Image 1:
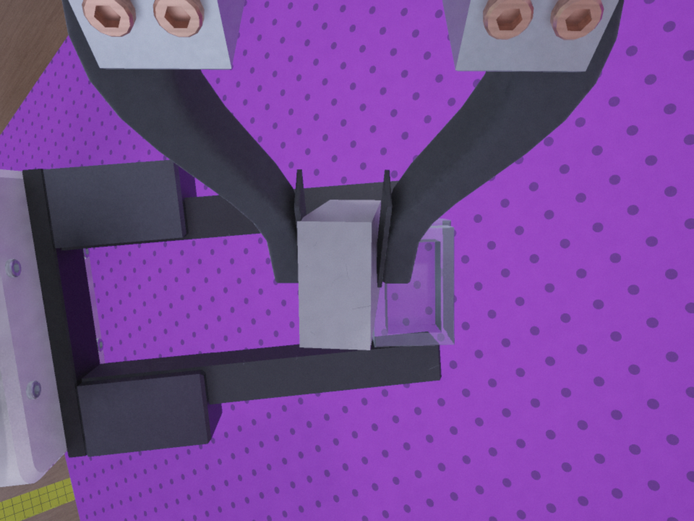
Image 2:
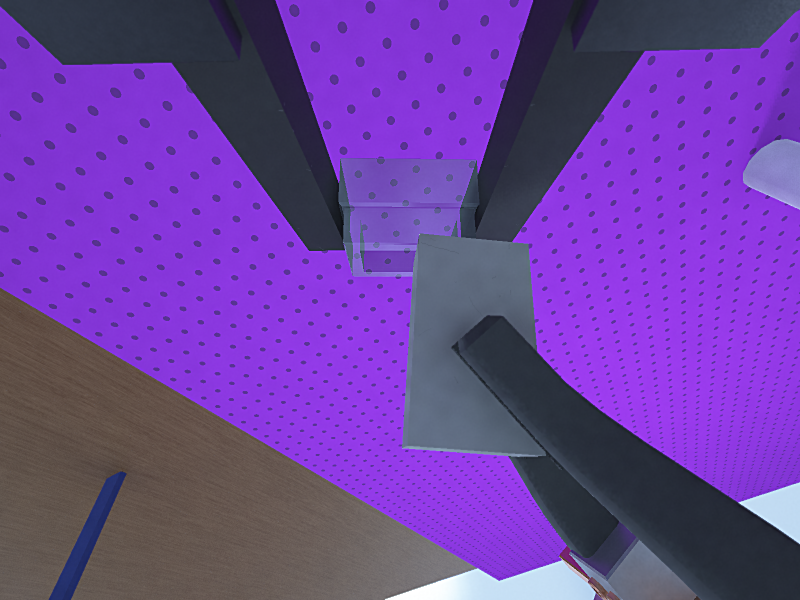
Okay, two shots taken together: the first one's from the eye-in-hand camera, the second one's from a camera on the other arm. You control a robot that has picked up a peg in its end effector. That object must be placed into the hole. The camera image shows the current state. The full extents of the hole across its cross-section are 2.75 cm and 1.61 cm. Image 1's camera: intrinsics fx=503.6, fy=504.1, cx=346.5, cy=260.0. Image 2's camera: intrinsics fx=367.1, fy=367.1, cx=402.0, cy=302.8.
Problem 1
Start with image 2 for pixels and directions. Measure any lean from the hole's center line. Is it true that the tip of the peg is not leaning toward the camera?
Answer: Yes
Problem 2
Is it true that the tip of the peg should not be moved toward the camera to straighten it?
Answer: No
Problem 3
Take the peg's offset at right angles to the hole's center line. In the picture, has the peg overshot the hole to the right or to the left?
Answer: It has overshot to the right.
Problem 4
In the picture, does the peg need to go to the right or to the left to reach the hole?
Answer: It needs to go to the left.
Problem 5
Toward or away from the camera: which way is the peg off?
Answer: Toward the camera
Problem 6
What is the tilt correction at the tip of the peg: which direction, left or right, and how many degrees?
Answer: Left, 4°
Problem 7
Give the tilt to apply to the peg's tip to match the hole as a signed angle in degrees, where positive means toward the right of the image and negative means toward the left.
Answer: -4°
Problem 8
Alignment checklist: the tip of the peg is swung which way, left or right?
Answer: right
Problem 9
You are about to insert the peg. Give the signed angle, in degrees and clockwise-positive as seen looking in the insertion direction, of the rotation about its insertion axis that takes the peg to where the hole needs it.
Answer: -2°
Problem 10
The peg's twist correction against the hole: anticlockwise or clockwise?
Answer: The twist correction is anticlockwise.
